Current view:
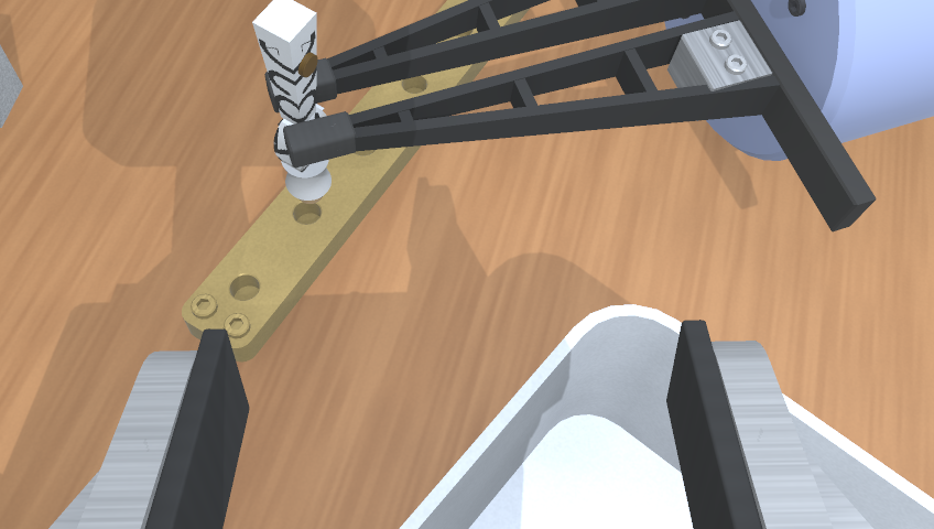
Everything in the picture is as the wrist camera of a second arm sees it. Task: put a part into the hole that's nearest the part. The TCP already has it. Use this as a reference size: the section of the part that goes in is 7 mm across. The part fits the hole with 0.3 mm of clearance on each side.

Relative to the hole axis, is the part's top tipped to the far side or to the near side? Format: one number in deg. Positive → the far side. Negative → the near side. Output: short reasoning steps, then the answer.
Tip at [310, 193]
50 mm back along its center line: [293, 74]
If it were straight, that would be at [286, 60]
The difference has a component of 14.0 px to the near side
At about 3.46 px/mm, that's 14.0 / 3.46 = 4.0 mm
Its top leans asin(4.0 / 50) = 5° that way, so its tip points to the far side
Final answer: -5
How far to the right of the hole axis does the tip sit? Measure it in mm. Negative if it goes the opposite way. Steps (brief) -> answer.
Tip at [310, 193], hole at [307, 211]
Gap along the axis ≈ 7.9 mm
Pushed straight in, it lands at [313, 209]
Its miss has a component of 6.7 px right
Scale that way ≈ 3.71 px/mm
Offset = 6.7 / 3.71 = 1.8 mm
Final answer: 1.8
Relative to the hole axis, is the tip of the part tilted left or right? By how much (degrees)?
1 degree left
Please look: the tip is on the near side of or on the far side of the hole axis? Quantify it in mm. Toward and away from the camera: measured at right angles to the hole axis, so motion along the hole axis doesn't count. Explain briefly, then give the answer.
Tip at [310, 193], hole at [307, 211]
Gap along the axis ≈ 7.9 mm
Pushed straight in, it lands at [313, 209]
Its miss has a component of 1.1 px to the far side
Scale that way ≈ 3.03 px/mm
Offset = 1.1 / 3.03 = 0.4 mm
Final answer: 0.4 mm to the far side
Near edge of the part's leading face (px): [312, 204]
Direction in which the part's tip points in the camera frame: [-0.08, 0.44, 0.89]
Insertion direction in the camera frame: [-0.05, 0.51, 0.86]
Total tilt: 5 degrees
